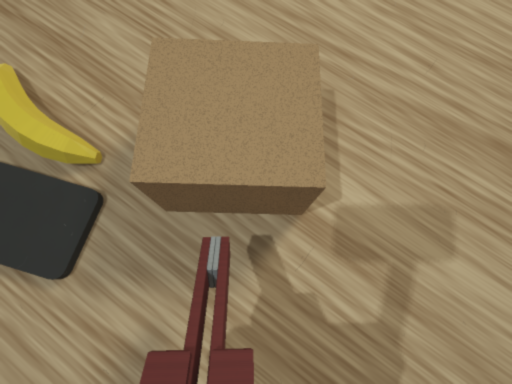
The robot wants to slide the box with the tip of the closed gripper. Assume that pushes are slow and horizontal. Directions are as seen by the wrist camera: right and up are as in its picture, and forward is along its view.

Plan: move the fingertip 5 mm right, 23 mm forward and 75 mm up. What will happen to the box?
It slides along with almost no turn.
